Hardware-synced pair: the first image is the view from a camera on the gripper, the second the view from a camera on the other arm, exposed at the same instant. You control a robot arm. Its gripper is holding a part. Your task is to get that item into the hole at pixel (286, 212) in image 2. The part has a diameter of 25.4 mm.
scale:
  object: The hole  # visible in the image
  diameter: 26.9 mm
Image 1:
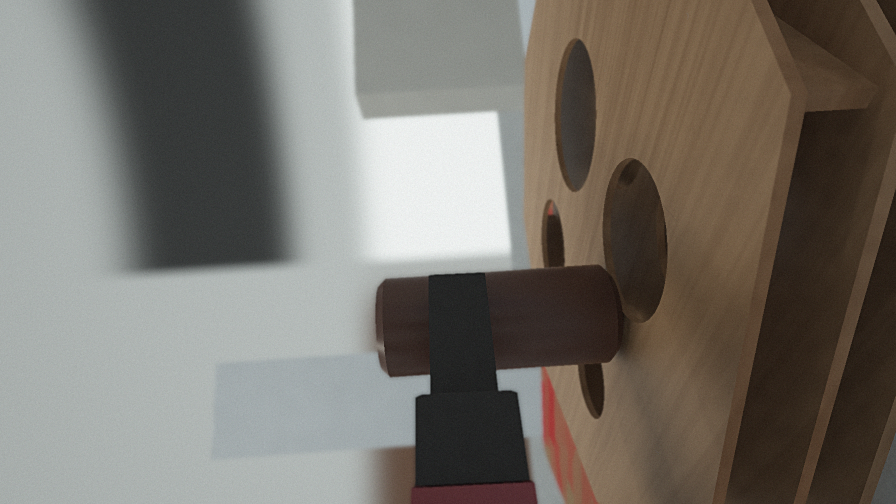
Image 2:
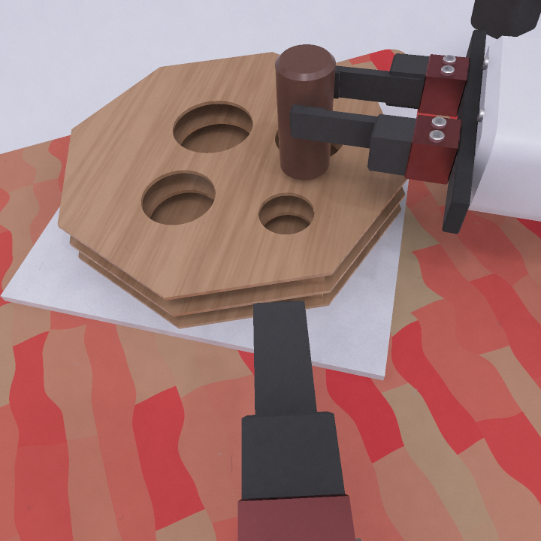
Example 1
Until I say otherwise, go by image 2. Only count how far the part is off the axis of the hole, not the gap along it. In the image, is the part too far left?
No
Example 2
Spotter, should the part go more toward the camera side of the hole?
Yes
